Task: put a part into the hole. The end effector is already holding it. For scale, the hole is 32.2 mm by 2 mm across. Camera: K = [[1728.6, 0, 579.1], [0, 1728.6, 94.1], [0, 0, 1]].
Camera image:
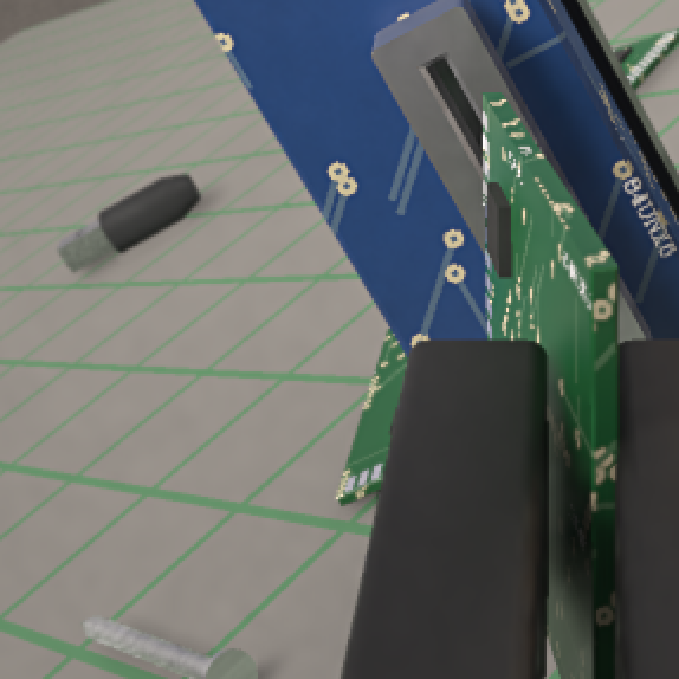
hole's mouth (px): (518, 213)
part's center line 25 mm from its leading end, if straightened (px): (500, 402)
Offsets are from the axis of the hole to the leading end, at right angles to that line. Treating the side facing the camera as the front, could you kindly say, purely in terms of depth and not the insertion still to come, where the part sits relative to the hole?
Behind it
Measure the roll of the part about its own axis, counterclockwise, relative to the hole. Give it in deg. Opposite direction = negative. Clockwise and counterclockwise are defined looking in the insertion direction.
-27
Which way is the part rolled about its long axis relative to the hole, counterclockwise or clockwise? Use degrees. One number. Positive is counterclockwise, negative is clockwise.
-27
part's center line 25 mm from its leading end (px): (539, 378)
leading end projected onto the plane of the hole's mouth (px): (492, 225)
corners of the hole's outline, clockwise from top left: (425, 68), (444, 58), (607, 350), (589, 359)
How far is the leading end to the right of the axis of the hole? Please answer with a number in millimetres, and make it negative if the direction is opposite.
-2.5
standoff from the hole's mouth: 12.4 mm
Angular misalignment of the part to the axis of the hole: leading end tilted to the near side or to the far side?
far side
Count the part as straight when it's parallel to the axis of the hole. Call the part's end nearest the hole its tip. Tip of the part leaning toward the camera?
No
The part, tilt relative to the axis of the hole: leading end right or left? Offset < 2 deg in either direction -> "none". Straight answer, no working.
left
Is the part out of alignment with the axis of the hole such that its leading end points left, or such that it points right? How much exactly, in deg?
left, 7 deg
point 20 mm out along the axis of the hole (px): (526, 294)
